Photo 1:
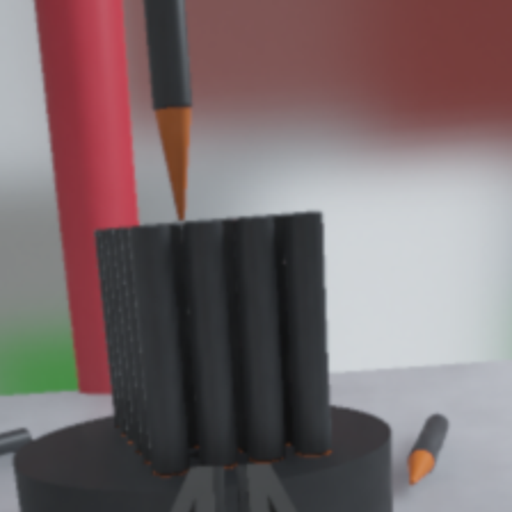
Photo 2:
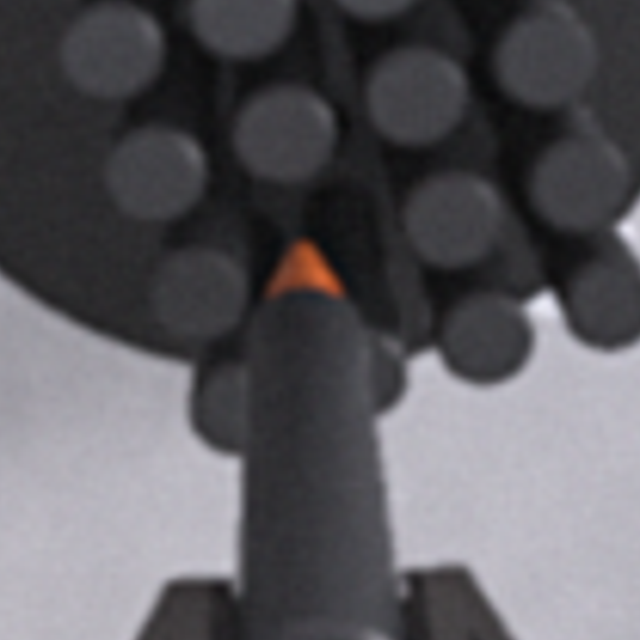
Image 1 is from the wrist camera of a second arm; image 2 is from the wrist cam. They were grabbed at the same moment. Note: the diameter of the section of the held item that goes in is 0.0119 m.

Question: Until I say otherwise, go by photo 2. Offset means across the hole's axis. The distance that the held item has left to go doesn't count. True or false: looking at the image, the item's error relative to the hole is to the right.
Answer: False
